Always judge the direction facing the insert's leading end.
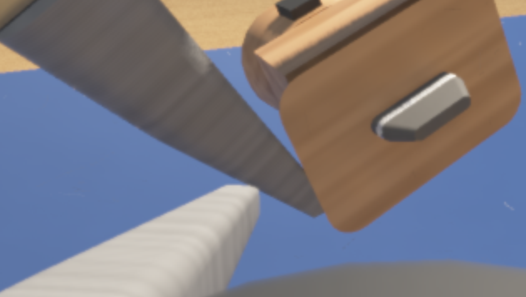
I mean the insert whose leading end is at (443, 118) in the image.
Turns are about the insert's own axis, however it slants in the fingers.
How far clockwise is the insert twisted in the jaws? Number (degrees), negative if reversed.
12
